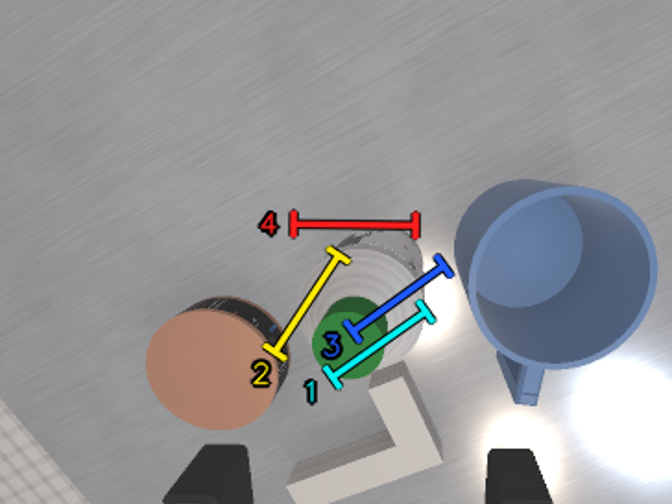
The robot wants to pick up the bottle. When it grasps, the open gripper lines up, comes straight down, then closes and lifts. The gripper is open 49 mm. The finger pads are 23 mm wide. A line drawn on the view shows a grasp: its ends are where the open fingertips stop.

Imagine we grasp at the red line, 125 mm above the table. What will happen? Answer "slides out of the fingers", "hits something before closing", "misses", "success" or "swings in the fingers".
misses
